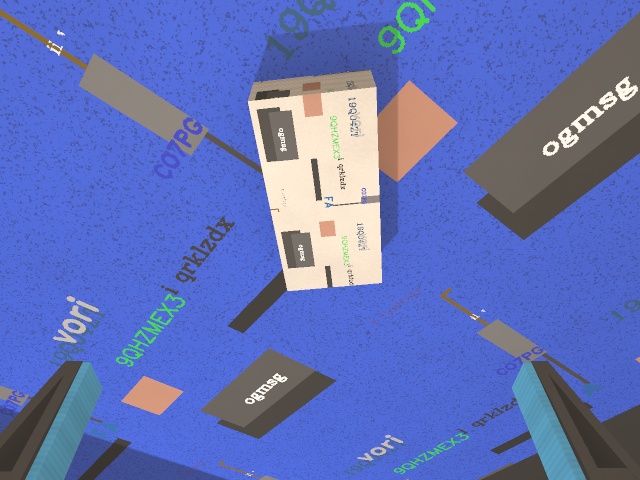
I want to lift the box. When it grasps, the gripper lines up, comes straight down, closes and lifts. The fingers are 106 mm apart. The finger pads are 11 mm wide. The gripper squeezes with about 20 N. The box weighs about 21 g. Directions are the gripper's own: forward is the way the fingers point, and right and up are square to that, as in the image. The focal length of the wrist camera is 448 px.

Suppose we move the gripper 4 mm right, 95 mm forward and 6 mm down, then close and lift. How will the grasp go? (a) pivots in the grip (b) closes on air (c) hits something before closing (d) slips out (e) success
e
